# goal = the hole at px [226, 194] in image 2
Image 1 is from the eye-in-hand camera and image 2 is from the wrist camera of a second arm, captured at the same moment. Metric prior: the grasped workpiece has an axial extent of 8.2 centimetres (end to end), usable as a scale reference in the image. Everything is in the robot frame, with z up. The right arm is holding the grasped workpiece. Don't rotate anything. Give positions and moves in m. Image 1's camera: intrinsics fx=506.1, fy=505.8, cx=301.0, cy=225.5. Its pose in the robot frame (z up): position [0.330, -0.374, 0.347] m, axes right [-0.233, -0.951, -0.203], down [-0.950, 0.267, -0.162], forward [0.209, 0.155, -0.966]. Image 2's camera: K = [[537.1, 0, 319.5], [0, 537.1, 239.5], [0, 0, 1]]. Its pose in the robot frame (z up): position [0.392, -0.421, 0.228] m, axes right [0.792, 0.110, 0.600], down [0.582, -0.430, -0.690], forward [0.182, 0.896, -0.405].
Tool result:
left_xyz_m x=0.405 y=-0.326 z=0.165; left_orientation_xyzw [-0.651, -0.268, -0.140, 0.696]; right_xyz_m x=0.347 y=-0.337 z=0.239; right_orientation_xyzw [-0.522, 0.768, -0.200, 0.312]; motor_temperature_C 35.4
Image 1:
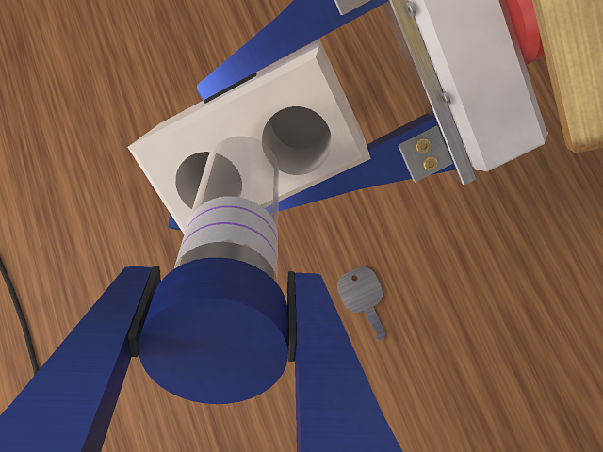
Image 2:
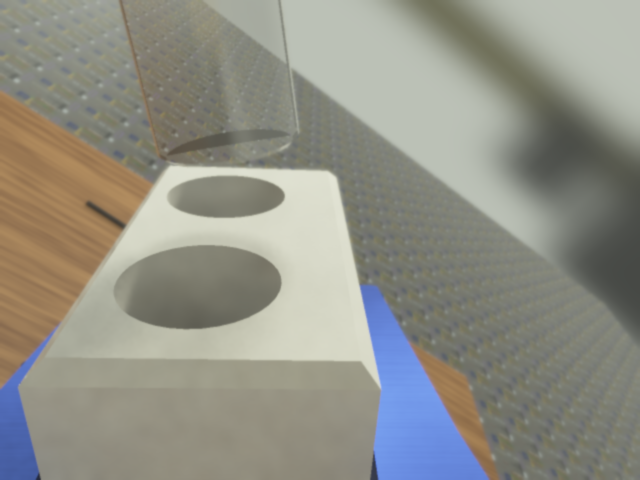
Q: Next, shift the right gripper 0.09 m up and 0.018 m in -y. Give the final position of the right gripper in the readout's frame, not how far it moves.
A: x=0.347 y=-0.355 z=0.329

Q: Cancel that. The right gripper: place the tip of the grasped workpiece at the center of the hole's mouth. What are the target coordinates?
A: x=0.351 y=-0.319 z=0.223
